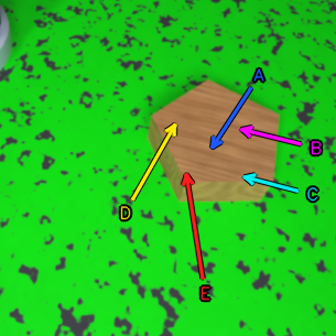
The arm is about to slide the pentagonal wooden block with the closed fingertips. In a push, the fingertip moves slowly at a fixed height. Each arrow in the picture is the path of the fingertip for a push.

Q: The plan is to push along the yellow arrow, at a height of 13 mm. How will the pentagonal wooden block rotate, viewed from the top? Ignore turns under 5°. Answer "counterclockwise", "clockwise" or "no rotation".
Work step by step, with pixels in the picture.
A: The push goes from (132, 199) to (174, 125).
In the picture, it goes mostly up.
The center of mass is at (214, 143).
The push's line passes left of the center of mass.
Pushing up, left of the center of mass, turns it clockwise.
Answer: clockwise
